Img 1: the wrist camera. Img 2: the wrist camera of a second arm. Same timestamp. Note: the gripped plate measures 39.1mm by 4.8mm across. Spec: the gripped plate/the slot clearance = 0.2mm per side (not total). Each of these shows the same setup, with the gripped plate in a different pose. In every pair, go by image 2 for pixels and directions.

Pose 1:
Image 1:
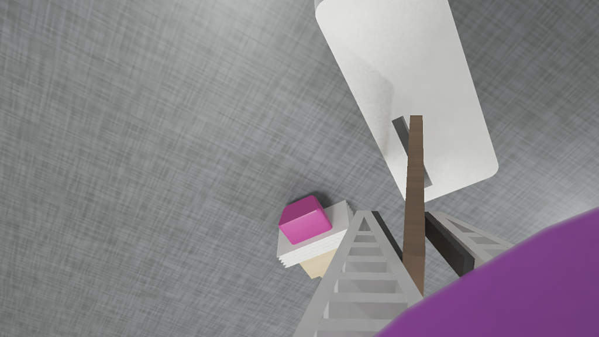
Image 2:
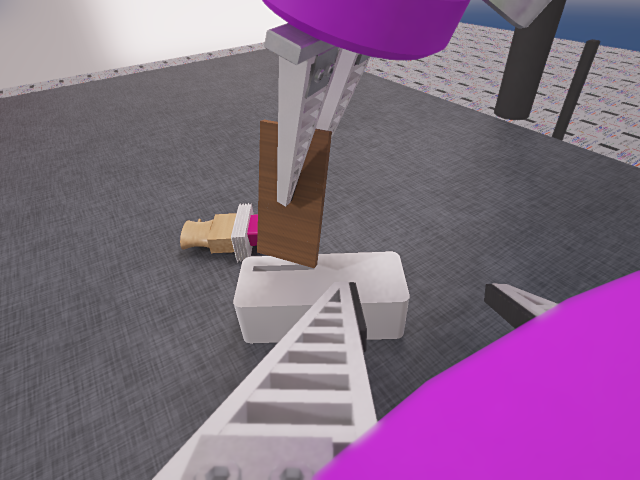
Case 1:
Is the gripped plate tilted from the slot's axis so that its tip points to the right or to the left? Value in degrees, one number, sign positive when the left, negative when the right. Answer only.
10
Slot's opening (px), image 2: [283, 267]
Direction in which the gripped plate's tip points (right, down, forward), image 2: [-0.10, 0.88, 0.46]
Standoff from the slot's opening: 7.6 mm

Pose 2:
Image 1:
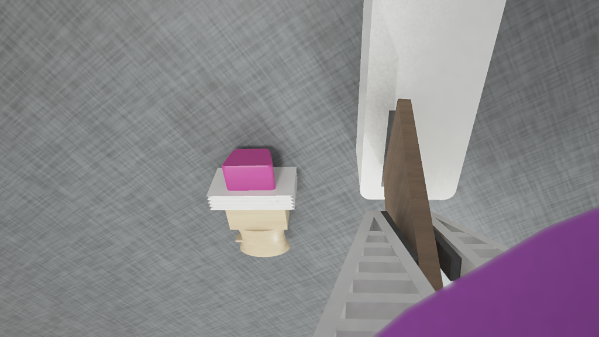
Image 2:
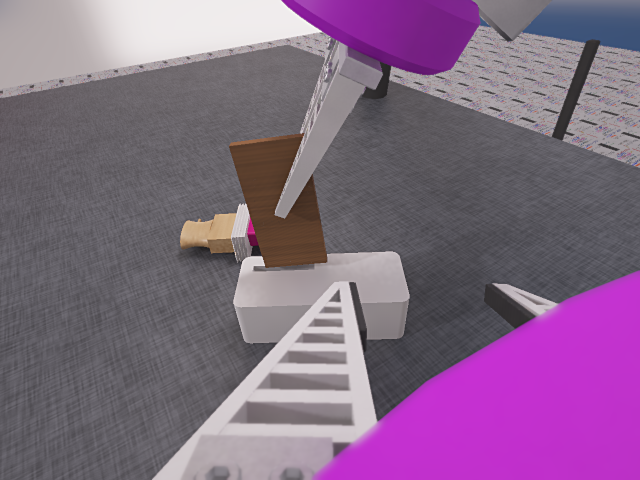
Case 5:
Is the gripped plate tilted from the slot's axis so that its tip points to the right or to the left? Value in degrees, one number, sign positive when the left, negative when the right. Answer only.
-5
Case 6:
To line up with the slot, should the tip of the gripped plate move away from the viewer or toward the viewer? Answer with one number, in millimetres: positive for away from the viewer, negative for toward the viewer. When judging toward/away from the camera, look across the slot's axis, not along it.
1.8
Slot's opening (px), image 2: [283, 267]
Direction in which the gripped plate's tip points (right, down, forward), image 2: [0.15, 0.80, 0.57]
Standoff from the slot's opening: 4.3 mm

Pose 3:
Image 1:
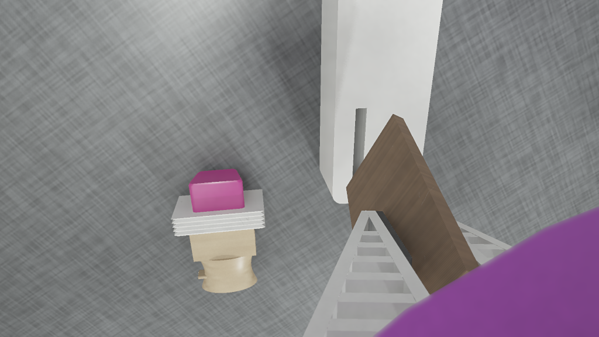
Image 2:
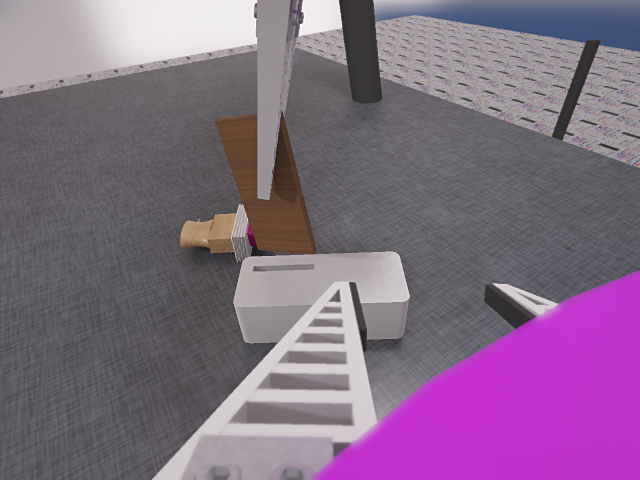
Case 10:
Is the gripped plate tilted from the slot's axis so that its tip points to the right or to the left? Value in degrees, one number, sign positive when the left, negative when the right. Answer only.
-8
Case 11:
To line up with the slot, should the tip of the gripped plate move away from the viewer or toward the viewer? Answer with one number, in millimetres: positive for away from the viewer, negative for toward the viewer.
1.9
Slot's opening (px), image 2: [283, 267]
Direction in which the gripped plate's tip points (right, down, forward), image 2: [0.20, 0.85, 0.49]
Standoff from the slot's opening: 15.7 mm

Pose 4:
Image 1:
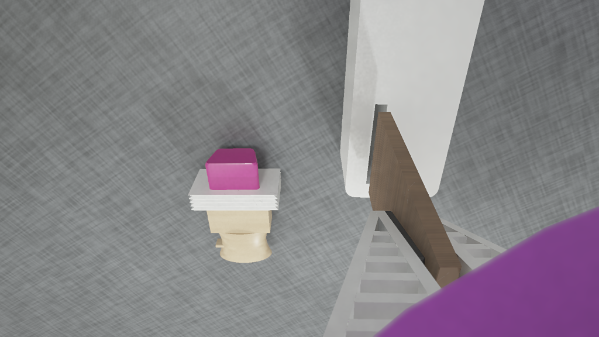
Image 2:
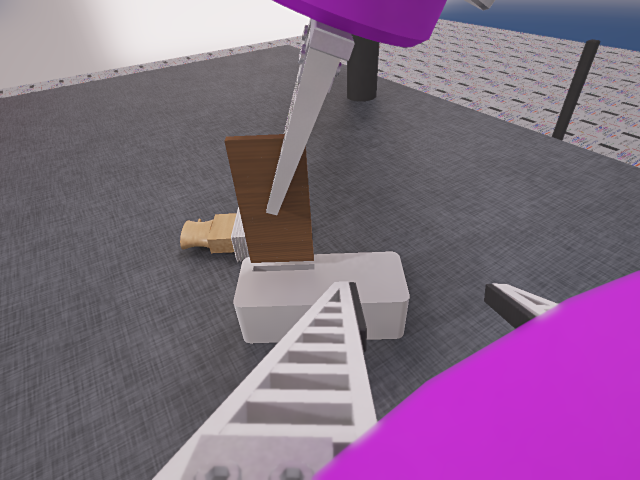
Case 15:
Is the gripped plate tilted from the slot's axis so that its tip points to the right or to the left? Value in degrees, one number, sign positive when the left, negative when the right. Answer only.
0
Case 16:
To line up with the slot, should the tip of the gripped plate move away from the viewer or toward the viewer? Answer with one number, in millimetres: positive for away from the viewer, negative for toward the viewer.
0.0
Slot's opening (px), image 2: [283, 267]
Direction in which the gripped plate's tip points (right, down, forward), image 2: [0.04, 0.77, 0.63]
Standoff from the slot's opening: 7.1 mm
